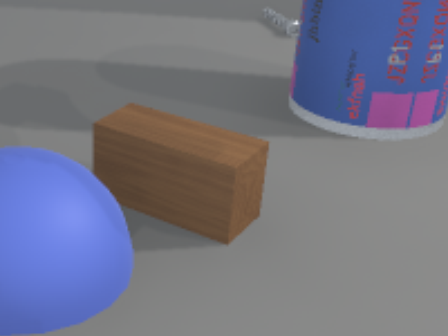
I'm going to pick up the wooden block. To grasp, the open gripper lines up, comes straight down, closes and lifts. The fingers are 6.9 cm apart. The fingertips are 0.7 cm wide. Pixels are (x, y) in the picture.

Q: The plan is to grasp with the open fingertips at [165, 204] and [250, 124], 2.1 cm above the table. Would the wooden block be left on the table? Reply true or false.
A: false
